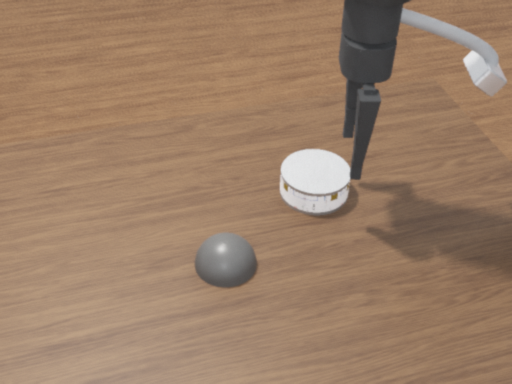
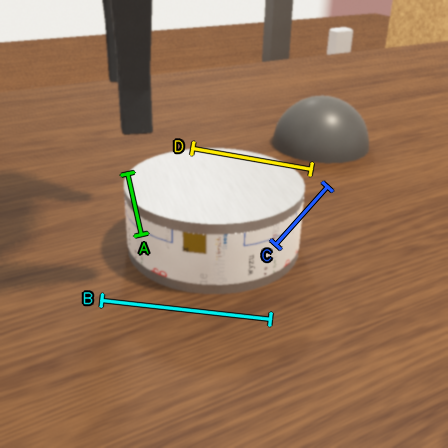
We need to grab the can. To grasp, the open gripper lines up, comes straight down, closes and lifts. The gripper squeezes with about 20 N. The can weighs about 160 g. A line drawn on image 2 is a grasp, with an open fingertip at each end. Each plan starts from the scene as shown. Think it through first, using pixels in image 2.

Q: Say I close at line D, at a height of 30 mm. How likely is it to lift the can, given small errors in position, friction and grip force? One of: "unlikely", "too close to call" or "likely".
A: Open fingertips: (192, 148) and (311, 169)
Way in: clear.
The fingers overlap it by 5 mm from their tips.
They only catch its edge, so the first finger pushes it aside.
Answer: unlikely

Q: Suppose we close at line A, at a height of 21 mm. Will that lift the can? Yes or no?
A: Open fingertips: (127, 173) and (141, 234)
Way in: a finger hits the can at (139, 207).
Answer: No
